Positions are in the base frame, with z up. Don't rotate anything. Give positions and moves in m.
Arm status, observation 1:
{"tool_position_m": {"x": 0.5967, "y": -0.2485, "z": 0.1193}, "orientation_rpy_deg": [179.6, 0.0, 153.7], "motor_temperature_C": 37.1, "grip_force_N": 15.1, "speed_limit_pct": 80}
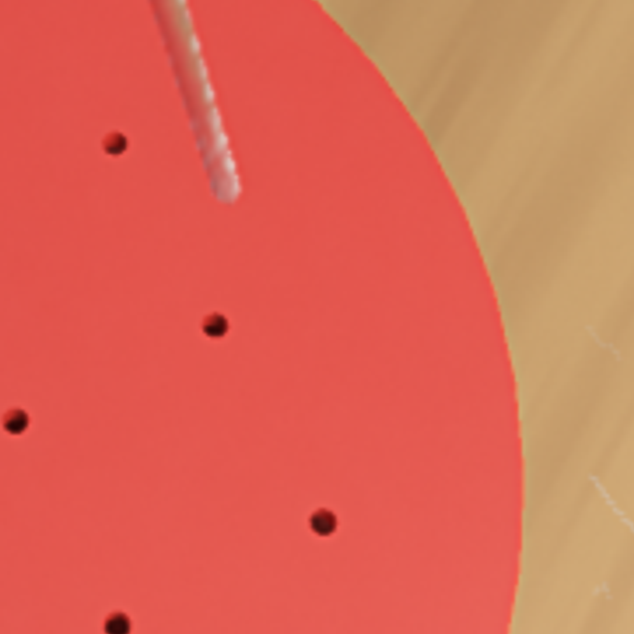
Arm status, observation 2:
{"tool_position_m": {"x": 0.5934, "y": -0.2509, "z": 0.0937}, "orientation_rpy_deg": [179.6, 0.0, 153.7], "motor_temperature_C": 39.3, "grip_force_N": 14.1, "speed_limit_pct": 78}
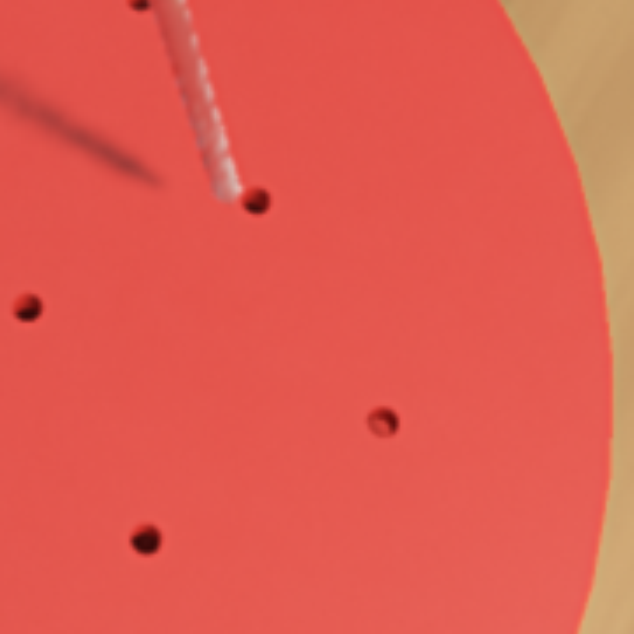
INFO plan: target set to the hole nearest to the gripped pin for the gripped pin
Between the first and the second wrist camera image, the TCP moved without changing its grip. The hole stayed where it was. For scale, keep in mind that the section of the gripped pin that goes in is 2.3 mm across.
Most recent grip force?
14.1 N
